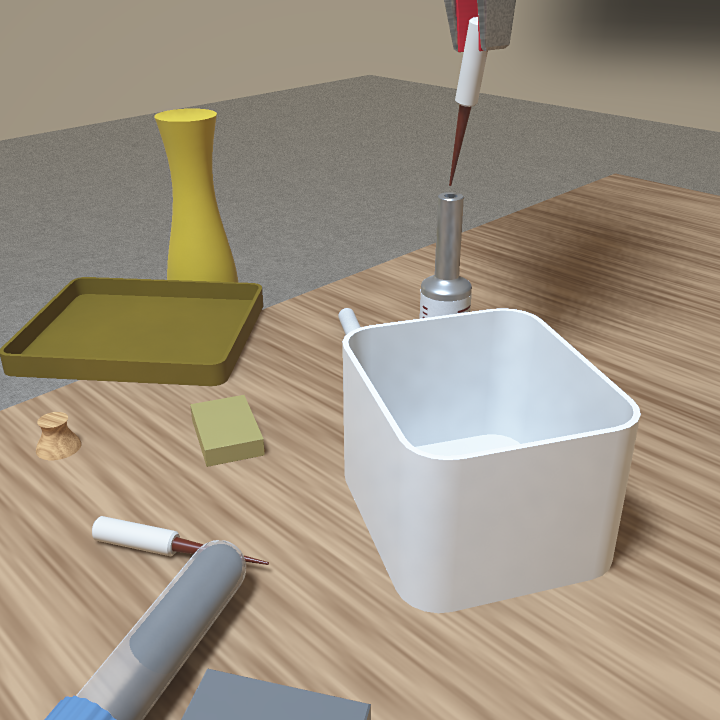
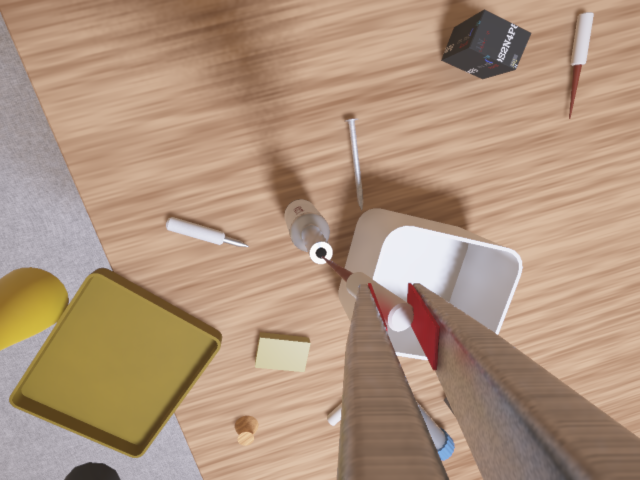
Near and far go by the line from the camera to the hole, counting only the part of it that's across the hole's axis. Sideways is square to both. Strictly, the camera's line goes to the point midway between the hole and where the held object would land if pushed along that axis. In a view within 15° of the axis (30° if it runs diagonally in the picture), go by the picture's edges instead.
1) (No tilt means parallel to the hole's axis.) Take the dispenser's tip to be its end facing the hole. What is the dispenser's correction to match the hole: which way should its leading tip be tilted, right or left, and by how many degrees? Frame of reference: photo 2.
Right, 10 degrees
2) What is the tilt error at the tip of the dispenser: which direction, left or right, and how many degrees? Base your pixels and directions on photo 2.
Left, 10°
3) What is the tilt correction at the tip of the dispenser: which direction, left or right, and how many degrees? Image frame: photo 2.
Right, 10°
